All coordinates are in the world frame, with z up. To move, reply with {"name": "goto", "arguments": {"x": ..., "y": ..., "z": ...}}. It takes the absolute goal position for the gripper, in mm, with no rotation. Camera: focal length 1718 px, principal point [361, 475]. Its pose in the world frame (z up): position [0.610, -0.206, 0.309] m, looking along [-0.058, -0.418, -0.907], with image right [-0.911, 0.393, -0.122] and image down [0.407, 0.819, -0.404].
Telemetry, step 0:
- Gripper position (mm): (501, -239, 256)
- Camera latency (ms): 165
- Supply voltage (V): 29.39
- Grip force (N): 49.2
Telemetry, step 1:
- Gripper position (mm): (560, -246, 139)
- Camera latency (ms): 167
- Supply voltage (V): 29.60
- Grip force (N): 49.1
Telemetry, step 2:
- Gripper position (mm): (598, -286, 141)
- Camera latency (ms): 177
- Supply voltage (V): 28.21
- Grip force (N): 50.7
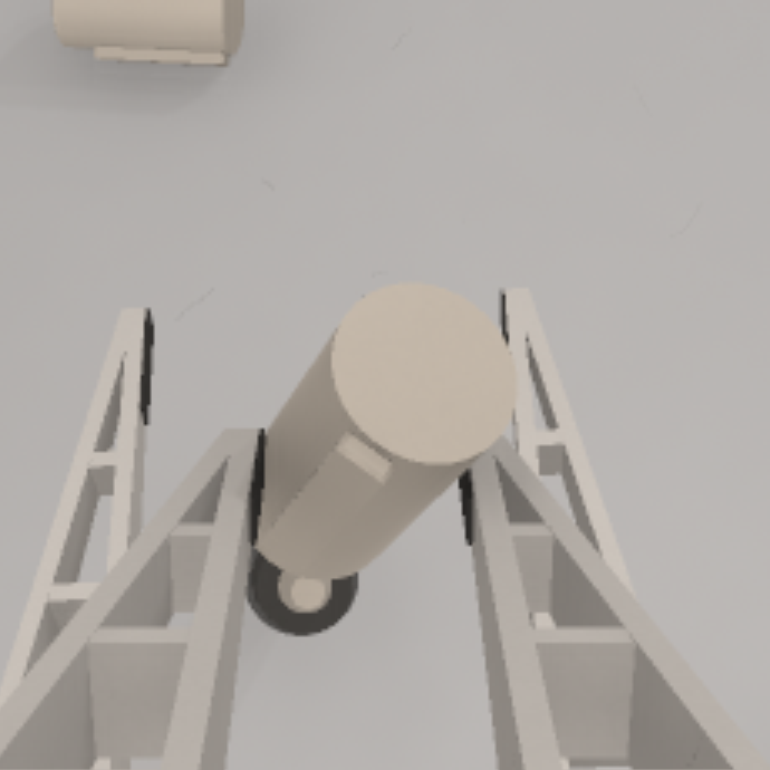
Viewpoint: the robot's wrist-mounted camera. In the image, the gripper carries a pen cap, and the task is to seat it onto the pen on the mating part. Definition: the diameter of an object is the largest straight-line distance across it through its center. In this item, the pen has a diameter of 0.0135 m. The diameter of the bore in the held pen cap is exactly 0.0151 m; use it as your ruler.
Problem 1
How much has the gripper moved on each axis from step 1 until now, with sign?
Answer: (38, -40, 2)
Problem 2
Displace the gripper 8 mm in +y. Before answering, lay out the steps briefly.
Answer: Now at (598, -286, 141)
Move by (0, 8, 0)
x: 598 + 0 = 598
y: -286 + 8 = -278
z: 141 + 0 = 141
Answer: {"name": "goto", "arguments": {"x": 598, "y": -278, "z": 141}}
